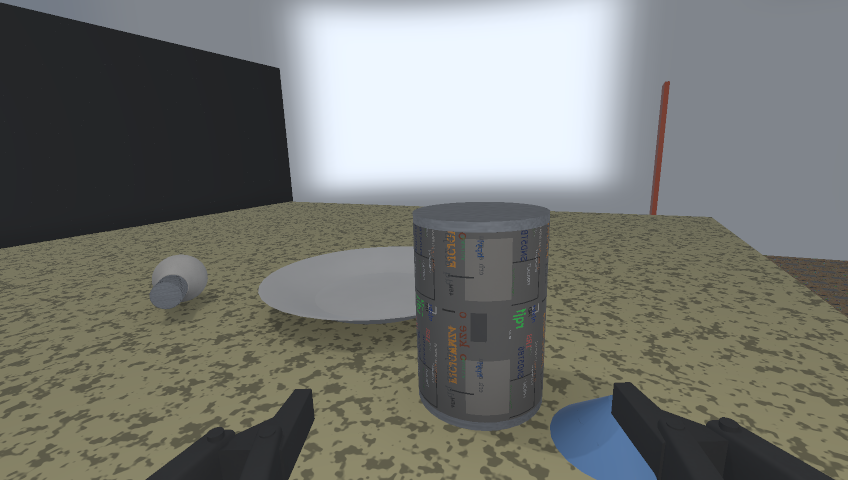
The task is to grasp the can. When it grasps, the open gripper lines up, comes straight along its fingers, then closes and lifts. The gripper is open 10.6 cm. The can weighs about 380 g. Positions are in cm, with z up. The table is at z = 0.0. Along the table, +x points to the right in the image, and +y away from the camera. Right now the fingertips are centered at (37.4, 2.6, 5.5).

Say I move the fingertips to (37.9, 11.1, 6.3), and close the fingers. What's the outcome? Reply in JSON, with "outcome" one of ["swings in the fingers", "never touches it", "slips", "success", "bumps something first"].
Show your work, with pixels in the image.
Open fingertips: (363, 296) and (552, 292)
Their height above the table: 6.3 cm
Way in: clear.
The fingers overlap it by 3.2 cm from their tips.
Width at the pads: 7.2 cm
Once gripped, the pads press on it about 10° from head-on.
Weight: about 380 g
Center of mass: (479, 304)
The pads can hold that.
Answer: {"outcome": "success"}
